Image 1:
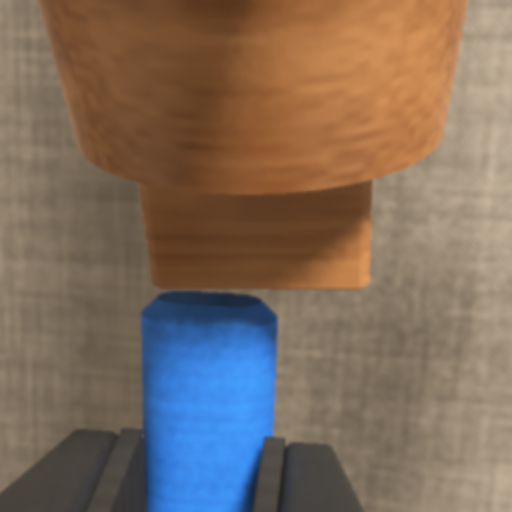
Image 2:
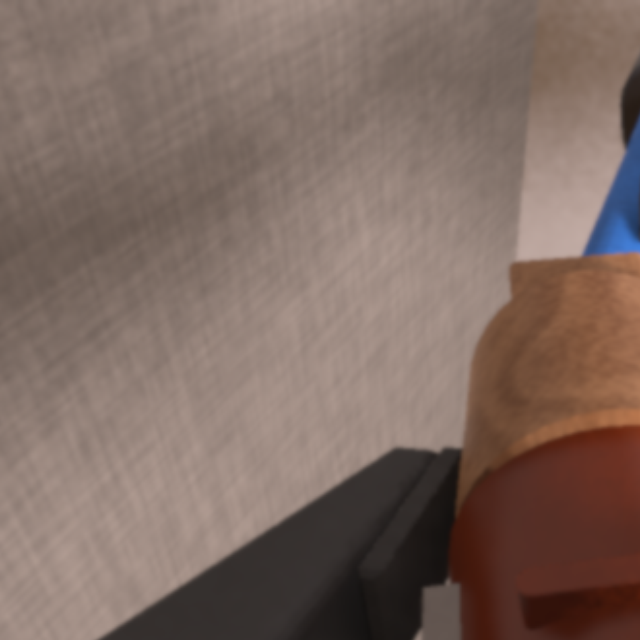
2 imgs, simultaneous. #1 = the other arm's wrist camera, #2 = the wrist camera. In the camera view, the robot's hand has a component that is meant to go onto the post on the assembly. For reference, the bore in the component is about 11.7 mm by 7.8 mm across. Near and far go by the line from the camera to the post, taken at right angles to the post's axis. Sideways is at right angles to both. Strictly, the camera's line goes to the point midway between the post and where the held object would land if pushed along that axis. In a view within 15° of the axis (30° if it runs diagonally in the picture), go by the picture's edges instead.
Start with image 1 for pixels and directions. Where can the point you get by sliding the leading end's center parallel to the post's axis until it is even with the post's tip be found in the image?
[263, 301]
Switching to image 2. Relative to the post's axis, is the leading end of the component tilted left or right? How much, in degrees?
17.9° left
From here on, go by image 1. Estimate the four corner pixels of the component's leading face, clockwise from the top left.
[174, 214], [367, 214], [369, 292], [150, 290]
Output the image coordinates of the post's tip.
[209, 298]
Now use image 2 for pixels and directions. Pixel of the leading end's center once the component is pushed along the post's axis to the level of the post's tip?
[592, 302]
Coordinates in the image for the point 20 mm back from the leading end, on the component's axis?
[606, 470]
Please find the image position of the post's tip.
[594, 337]
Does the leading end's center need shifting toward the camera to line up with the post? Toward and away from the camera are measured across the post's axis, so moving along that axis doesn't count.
no
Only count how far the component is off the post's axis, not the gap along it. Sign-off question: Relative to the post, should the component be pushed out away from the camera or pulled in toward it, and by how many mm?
Out away from the camera, 4.2 mm
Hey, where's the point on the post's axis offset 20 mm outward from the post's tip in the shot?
[548, 465]
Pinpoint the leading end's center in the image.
[583, 325]
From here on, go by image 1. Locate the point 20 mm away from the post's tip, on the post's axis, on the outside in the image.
[212, 29]
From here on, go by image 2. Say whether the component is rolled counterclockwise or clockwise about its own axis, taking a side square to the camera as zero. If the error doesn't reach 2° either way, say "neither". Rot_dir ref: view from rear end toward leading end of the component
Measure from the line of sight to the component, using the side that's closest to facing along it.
clockwise
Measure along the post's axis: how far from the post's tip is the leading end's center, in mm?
4.2 mm
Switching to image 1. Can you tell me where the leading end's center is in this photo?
[264, 250]
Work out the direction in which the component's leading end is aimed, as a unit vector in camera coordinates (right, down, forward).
[0.02, 0.75, 0.67]
